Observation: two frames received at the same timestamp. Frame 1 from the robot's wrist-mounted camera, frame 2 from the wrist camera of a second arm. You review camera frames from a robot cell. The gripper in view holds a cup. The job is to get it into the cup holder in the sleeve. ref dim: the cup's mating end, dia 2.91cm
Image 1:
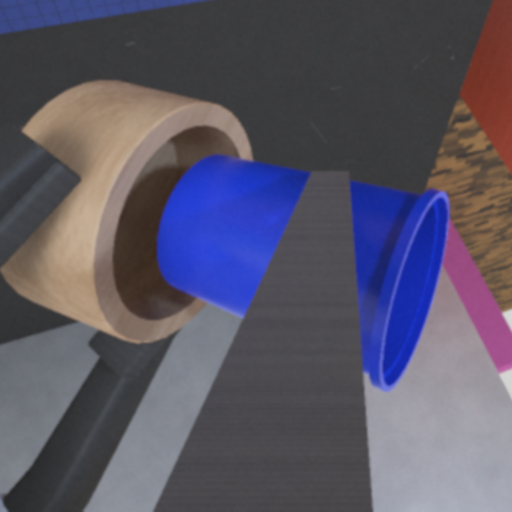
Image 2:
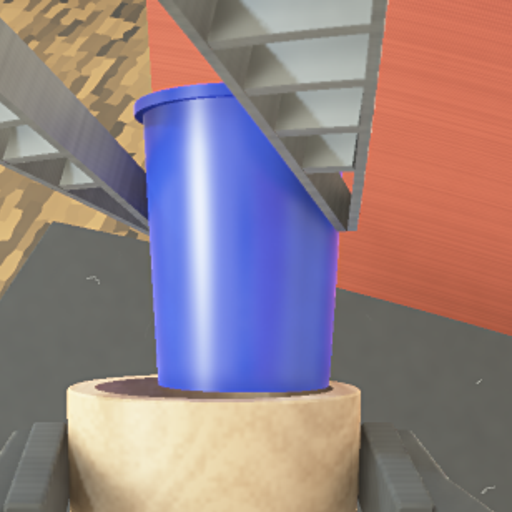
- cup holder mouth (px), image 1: (187, 222)
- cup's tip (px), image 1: (204, 221)
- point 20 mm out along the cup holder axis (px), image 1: (273, 250)
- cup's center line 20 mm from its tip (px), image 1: (287, 247)
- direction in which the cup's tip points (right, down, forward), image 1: [-0.91, -0.23, 0.33]
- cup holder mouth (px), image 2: (214, 385)
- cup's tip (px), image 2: (243, 383)
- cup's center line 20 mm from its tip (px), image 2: (244, 266)
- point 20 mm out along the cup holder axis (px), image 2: (214, 266)
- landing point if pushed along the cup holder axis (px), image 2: (243, 384)
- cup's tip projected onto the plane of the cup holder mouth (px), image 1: (204, 221)

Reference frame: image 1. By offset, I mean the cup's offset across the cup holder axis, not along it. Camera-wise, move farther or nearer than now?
Nearer

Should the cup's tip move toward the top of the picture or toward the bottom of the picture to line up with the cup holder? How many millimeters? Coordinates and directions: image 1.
1.3 mm down

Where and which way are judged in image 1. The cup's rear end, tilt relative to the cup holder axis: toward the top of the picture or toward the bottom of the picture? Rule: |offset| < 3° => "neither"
neither

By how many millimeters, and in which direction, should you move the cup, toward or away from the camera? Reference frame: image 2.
2.7 mm toward the camera

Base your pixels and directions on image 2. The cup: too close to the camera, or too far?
Too far
